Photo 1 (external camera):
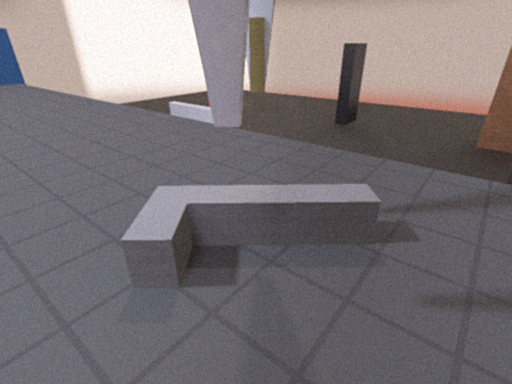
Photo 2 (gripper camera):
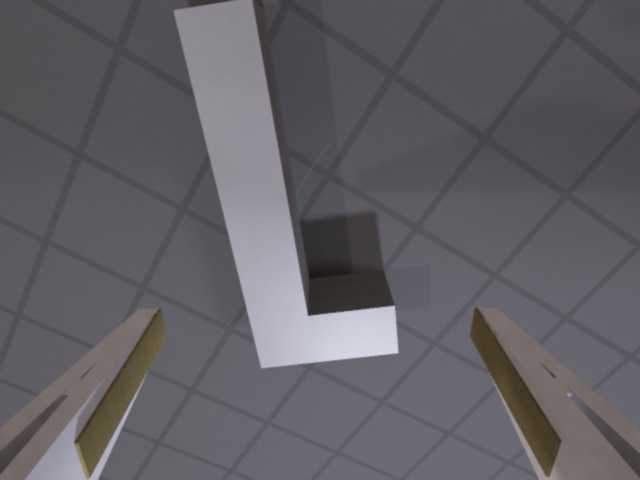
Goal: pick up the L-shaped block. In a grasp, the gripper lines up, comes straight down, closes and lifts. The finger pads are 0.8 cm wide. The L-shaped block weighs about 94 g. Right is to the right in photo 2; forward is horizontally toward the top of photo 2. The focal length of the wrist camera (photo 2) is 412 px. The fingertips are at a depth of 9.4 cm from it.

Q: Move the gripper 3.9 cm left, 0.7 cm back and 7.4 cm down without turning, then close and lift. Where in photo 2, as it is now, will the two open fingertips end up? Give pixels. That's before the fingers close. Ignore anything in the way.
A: [132, 228] and [308, 228]

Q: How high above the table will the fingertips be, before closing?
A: 0.9 cm

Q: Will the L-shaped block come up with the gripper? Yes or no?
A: Yes
